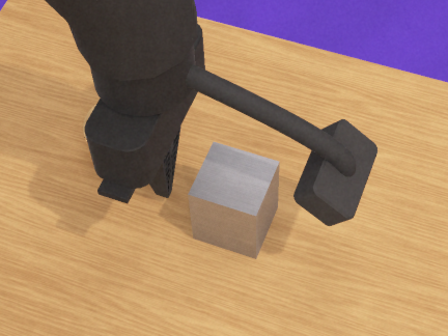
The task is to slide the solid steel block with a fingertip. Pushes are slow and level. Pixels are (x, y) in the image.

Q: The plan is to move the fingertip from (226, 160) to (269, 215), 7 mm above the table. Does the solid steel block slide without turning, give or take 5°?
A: No.

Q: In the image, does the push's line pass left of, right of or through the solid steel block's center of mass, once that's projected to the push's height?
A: Right of it

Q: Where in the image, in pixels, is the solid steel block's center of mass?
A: (235, 201)
